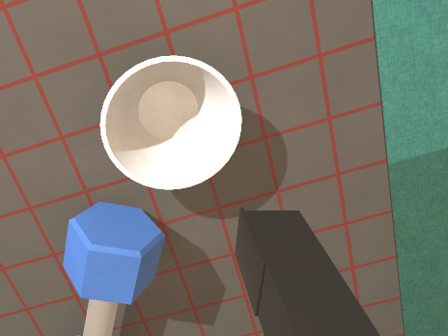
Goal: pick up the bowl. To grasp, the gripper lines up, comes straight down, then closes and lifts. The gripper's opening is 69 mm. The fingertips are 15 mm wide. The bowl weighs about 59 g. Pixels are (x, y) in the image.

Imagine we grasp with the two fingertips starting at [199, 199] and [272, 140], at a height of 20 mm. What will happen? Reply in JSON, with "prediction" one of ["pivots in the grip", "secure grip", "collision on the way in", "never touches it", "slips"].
{"prediction": "never touches it"}
